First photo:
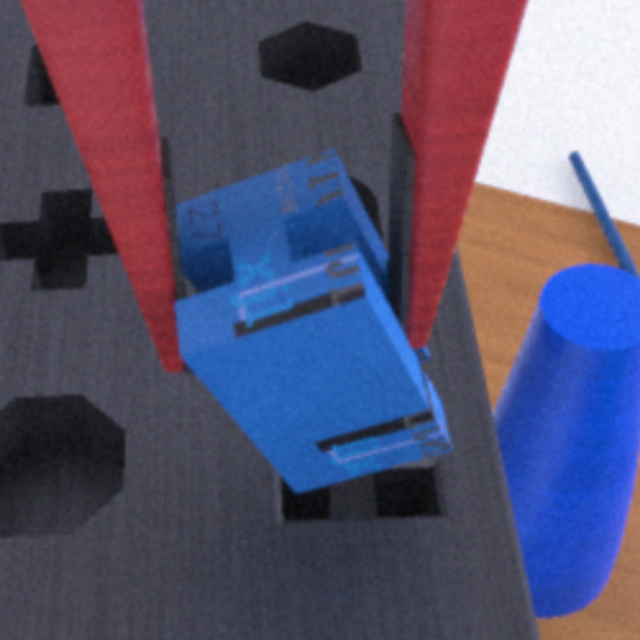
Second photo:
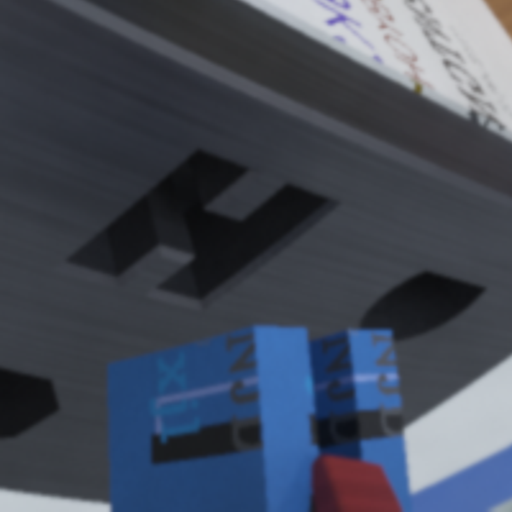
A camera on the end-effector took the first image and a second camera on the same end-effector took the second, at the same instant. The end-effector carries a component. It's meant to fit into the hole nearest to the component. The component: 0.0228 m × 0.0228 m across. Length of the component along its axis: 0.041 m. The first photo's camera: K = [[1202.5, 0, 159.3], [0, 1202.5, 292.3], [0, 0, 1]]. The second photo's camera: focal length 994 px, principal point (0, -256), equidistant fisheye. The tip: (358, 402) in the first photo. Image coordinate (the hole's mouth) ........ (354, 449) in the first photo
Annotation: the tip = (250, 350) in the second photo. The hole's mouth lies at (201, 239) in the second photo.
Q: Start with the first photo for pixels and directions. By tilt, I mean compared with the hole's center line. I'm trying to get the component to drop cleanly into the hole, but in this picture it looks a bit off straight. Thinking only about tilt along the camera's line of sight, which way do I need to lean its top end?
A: Away from the camera
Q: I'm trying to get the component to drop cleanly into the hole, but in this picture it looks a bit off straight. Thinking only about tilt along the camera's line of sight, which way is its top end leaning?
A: Toward the camera
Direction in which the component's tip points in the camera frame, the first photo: [0.42, 0.52, 0.75]
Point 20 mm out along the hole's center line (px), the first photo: (357, 371)
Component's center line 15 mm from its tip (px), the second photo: (259, 477)
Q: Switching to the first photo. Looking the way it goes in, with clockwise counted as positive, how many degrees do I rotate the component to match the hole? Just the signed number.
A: +4
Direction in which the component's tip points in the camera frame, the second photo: [0.01, -0.71, 0.70]
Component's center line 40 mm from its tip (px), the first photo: (261, 252)
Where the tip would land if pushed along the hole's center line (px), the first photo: (355, 463)
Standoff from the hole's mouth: 15.9 mm
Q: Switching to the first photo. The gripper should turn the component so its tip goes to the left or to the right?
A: So the tip goes to the left.
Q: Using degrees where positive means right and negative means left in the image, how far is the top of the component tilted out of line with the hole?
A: -18°
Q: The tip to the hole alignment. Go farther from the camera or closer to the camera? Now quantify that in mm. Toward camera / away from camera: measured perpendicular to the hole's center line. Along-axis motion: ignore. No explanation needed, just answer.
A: Farther, 2.6 mm
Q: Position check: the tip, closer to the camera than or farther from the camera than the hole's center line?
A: Closer
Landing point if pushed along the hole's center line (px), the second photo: (216, 243)
